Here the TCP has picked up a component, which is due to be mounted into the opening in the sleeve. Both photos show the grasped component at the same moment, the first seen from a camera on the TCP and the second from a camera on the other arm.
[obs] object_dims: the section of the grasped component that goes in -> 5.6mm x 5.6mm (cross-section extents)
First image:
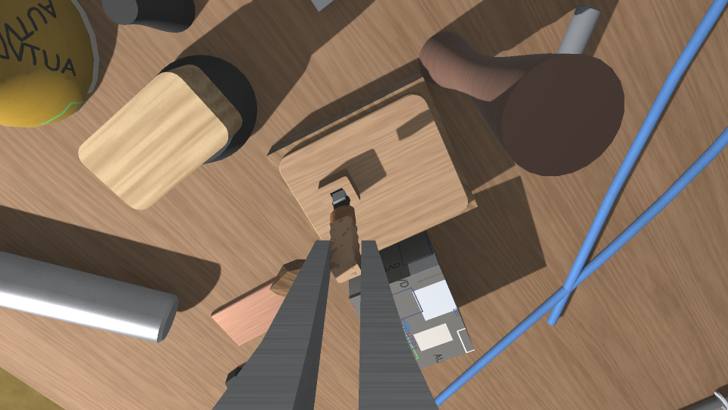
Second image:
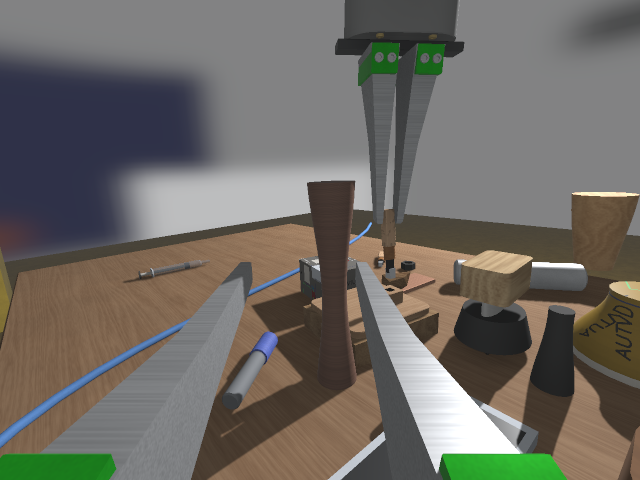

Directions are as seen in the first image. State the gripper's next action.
Swing the component's tail end 2.7° left and 3.4° toward the camera, pivoting on its tip. Move the component 0.8 mm left and 5.3 mm away from the camera. Then push it straight in.

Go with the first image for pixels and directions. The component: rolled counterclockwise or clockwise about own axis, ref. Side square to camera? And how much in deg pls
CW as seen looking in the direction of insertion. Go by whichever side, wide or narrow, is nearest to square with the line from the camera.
22.1° counterclockwise

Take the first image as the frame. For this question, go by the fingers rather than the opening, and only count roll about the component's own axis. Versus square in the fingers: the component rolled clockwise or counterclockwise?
counterclockwise
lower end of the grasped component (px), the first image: (340, 196)
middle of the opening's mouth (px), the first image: (339, 196)
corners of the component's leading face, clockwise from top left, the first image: (332, 194), (343, 188), (349, 199), (337, 204)
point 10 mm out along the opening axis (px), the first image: (338, 204)
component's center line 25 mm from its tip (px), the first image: (342, 224)
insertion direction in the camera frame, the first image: [-0.04, -0.41, 0.91]
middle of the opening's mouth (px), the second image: (389, 289)
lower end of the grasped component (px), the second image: (390, 277)
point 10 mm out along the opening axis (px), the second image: (389, 278)
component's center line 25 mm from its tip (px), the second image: (389, 247)
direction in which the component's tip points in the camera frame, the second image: [0.09, 0.98, 0.16]
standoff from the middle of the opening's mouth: 12.6 mm
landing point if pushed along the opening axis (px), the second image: (390, 292)
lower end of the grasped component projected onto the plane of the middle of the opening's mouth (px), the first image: (341, 186)
